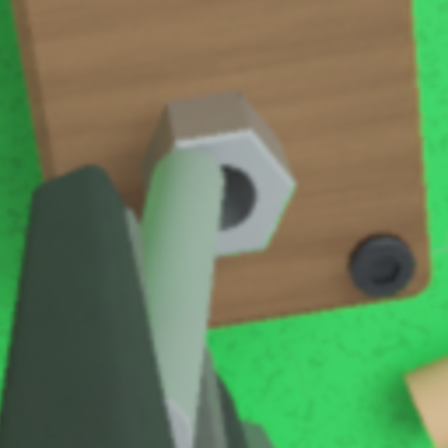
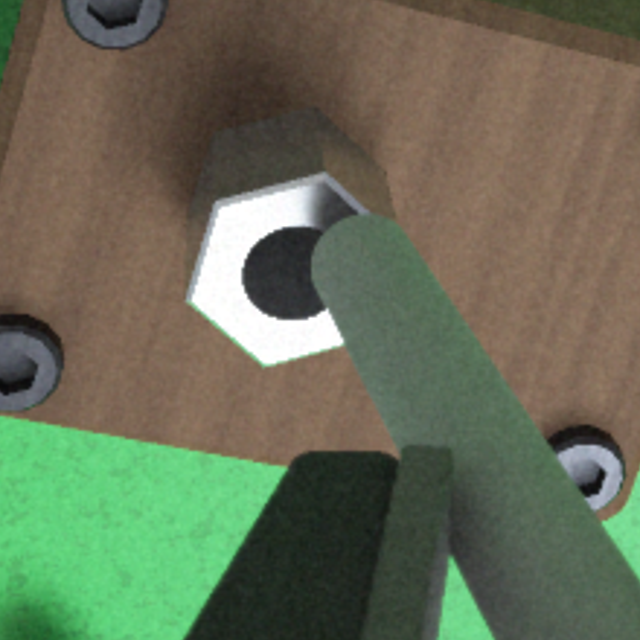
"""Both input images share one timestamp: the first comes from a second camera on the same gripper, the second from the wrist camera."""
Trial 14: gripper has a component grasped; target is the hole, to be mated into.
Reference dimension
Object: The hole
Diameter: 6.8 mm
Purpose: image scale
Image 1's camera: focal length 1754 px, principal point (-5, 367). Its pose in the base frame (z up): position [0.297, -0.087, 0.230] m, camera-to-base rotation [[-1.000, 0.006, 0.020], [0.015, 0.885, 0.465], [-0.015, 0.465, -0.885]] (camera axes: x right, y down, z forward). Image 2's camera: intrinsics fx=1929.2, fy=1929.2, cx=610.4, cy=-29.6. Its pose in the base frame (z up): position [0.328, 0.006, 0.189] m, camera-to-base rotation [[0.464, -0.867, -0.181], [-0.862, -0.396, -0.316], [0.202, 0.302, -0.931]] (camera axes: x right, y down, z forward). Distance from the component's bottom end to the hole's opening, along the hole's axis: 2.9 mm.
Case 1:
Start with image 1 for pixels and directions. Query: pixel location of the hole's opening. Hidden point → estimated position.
(221, 198)

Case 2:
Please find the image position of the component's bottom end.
(187, 182)

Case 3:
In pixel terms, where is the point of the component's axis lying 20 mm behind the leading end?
(174, 255)

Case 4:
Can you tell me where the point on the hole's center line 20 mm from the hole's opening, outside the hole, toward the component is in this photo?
(244, 287)

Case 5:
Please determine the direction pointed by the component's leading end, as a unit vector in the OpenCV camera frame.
[0.15, -0.40, 0.90]

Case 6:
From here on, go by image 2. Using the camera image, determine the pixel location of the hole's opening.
(294, 273)

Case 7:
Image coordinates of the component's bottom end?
(362, 263)

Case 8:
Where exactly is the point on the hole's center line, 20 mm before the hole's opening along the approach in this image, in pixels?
(313, 439)

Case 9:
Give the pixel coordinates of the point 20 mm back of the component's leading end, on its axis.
(439, 393)

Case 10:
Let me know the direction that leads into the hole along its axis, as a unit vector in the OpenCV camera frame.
[-0.20, -0.30, 0.93]

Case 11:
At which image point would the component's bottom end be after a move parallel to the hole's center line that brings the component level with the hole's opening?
(358, 243)

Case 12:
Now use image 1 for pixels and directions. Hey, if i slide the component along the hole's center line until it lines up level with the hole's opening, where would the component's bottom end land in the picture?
(185, 170)

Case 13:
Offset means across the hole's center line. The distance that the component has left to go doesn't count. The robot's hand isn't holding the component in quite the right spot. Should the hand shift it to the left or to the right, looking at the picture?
It should shift it to the right.

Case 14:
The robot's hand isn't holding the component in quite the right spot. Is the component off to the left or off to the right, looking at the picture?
It's off to the left.

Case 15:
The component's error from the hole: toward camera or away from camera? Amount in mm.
Toward camera, 3.6 mm.

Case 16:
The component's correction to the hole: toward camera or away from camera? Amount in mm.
Away from camera, 3.6 mm.

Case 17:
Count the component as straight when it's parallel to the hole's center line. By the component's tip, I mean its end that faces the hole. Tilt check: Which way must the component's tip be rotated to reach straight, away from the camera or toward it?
The tip must be rotated 6° toward the camera.

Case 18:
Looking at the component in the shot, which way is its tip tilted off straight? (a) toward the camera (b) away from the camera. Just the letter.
b

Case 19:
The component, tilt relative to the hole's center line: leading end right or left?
right

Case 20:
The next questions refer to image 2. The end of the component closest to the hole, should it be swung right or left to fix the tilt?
It should be swung right.

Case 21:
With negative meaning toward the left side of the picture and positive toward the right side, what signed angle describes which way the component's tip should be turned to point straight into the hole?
+8°
